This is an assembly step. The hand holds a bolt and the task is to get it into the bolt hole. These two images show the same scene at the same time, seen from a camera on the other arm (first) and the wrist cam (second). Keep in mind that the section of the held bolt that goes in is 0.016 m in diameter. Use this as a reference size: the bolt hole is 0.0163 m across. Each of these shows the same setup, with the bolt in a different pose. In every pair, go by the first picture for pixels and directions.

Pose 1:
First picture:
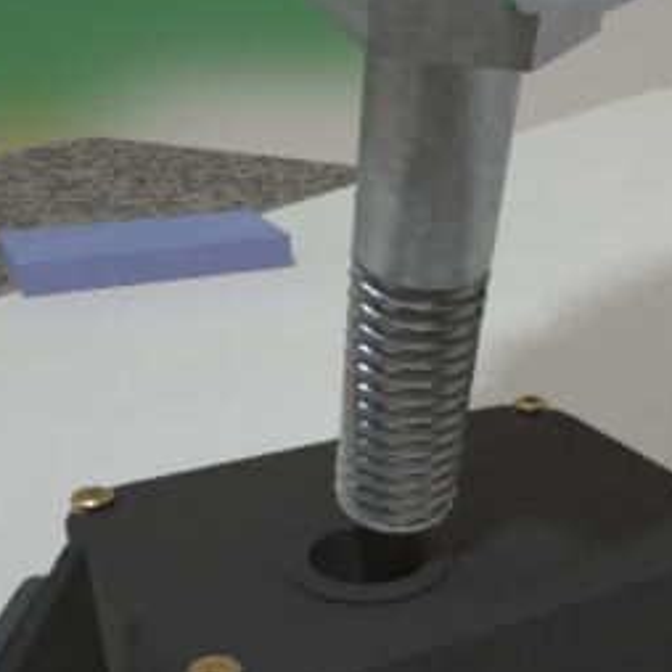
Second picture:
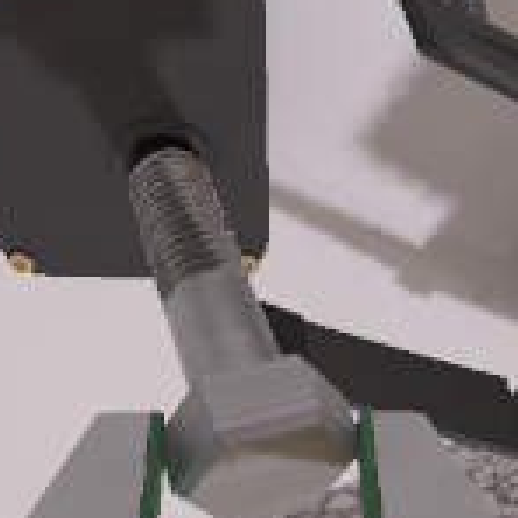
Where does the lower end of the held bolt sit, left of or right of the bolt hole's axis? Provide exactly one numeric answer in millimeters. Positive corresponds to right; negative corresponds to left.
4
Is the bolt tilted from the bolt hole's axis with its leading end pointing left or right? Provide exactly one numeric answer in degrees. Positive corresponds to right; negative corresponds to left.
-5
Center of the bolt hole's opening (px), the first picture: [368, 553]
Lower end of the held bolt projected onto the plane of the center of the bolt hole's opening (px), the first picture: [395, 553]

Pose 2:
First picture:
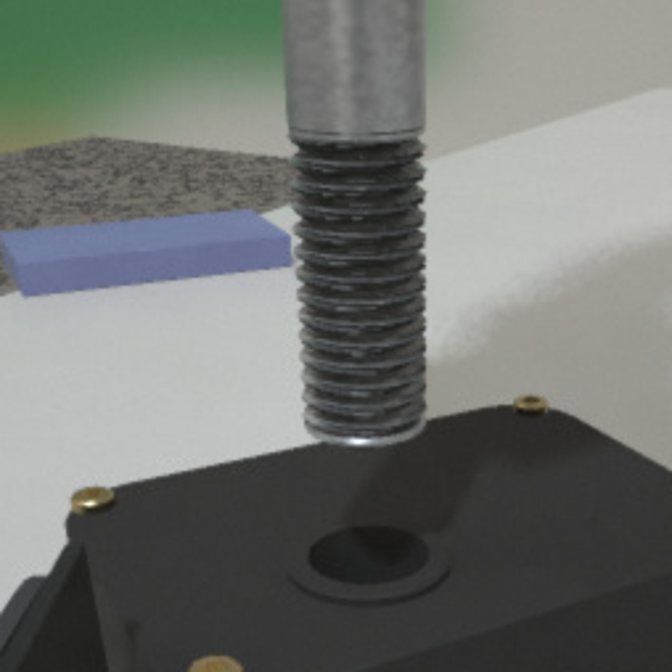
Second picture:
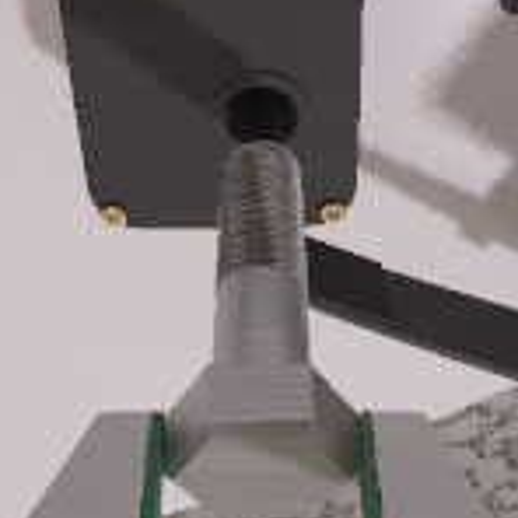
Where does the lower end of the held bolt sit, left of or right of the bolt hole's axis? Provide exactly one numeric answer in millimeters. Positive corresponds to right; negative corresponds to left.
0
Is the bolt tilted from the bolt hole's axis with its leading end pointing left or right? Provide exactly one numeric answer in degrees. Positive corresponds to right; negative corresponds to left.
0
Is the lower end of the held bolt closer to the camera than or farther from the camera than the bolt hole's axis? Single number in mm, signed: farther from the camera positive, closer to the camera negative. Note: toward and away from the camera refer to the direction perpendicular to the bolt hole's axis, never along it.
0
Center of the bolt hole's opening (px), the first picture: [368, 553]
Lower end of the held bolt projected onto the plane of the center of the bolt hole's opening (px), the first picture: [368, 553]

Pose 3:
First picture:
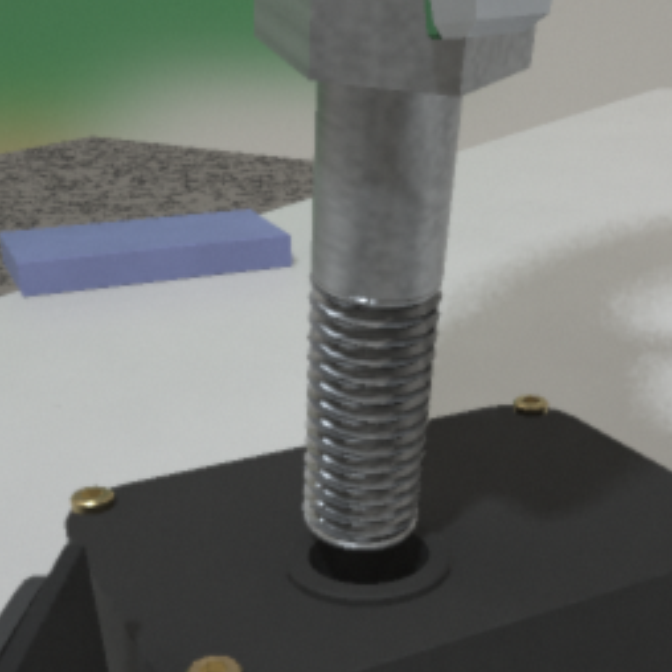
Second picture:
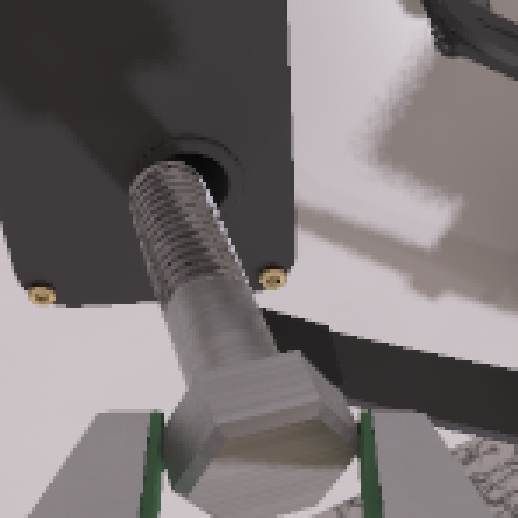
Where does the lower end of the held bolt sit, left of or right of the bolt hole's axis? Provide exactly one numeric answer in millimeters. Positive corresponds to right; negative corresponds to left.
-1
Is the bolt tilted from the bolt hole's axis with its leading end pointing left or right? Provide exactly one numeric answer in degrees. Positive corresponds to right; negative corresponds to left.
-5
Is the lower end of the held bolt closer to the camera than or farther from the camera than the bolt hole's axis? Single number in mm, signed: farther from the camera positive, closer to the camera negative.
5
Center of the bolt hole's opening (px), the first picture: [368, 553]
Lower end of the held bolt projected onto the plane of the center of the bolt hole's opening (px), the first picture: [360, 537]

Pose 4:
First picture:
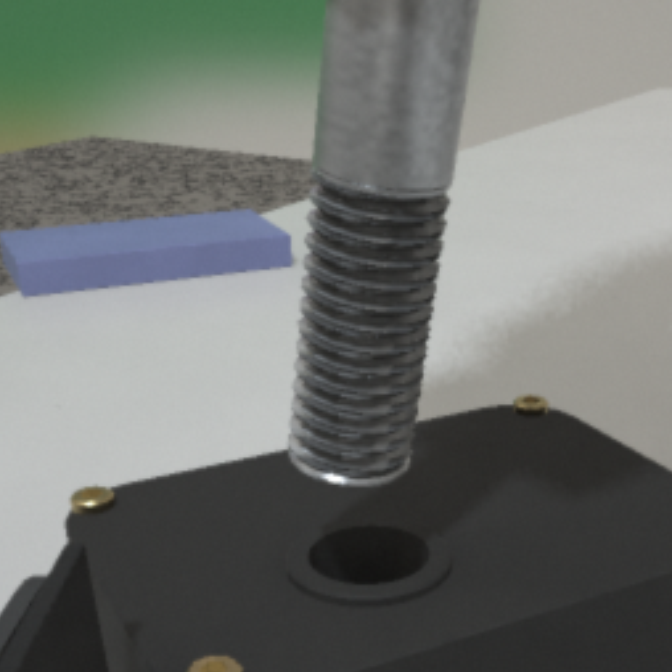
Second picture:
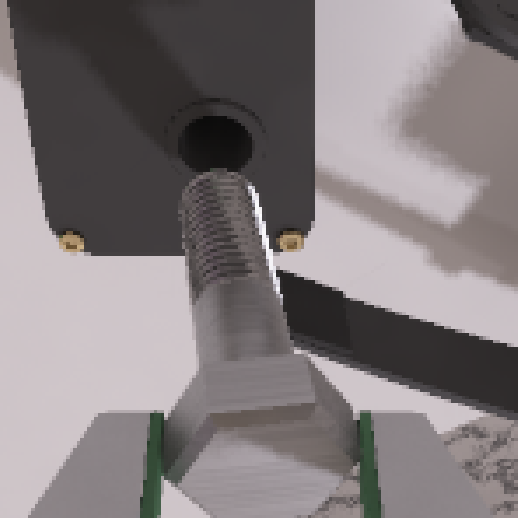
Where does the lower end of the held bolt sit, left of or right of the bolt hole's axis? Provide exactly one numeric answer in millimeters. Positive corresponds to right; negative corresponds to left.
-2
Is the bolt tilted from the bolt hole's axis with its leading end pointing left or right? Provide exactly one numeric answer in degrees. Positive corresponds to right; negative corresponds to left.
-8
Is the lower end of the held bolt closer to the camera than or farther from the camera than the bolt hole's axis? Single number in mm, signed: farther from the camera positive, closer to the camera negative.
-2
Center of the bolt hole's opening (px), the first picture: [368, 553]
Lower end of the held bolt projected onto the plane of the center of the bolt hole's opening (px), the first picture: [352, 562]

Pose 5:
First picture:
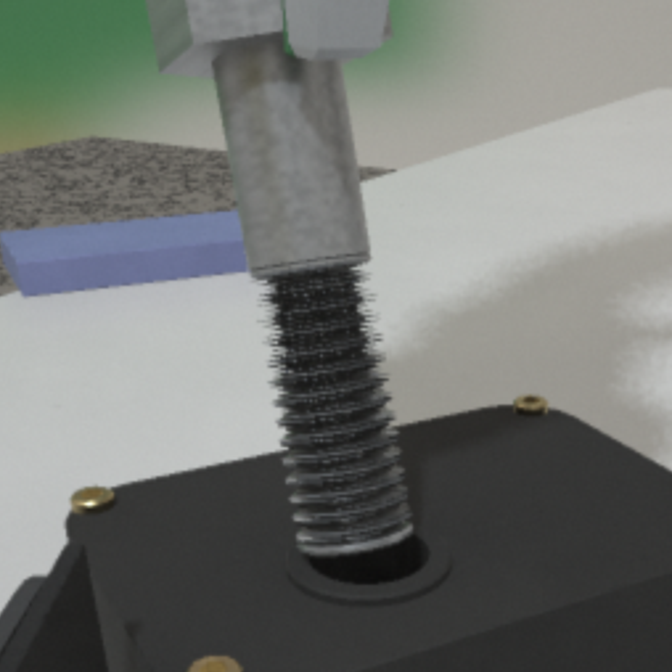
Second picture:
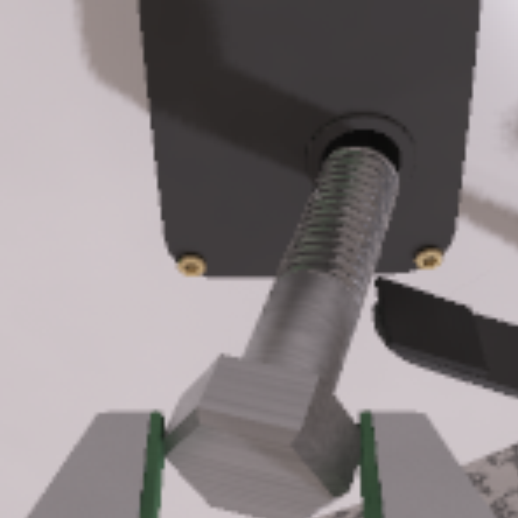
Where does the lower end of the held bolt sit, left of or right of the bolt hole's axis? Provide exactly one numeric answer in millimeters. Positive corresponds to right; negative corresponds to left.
-2
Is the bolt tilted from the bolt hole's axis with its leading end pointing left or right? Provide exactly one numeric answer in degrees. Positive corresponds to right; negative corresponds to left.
7
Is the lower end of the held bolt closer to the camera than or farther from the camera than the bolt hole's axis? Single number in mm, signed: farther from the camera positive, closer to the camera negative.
-1
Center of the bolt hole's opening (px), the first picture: [368, 553]
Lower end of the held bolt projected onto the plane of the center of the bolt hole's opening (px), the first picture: [357, 556]

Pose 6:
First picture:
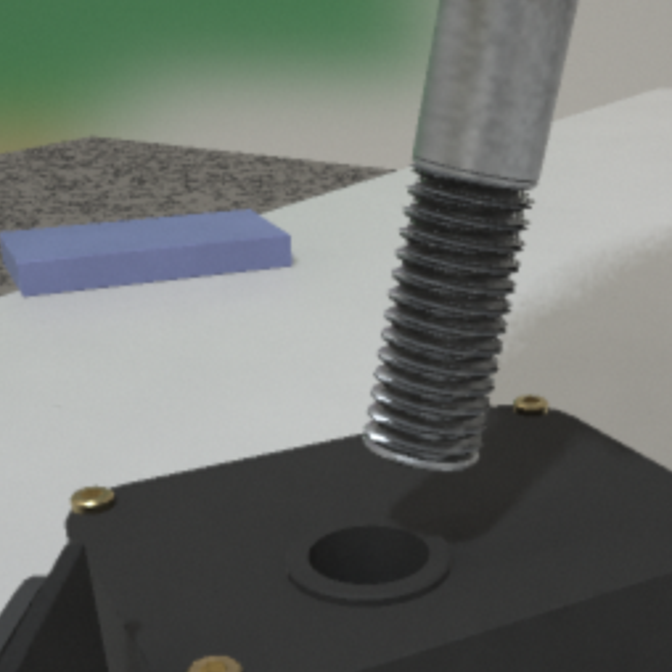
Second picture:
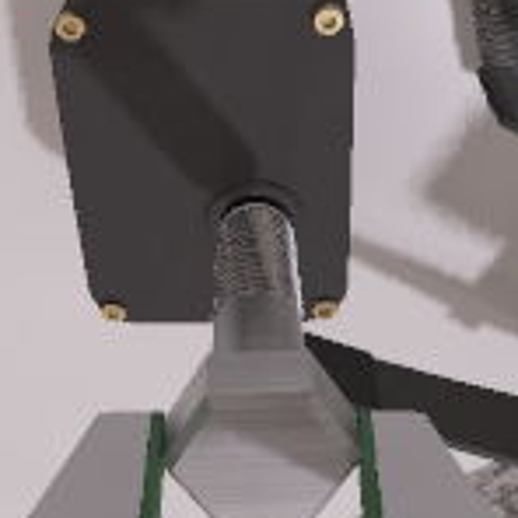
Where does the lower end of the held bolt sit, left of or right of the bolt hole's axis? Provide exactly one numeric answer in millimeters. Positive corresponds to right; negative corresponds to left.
7
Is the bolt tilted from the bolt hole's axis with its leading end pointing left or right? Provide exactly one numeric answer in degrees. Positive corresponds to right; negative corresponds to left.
-11
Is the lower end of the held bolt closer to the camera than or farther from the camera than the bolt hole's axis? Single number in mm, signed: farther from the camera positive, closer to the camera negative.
3
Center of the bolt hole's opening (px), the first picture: [368, 553]
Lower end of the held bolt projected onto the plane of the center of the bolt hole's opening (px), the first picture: [420, 541]
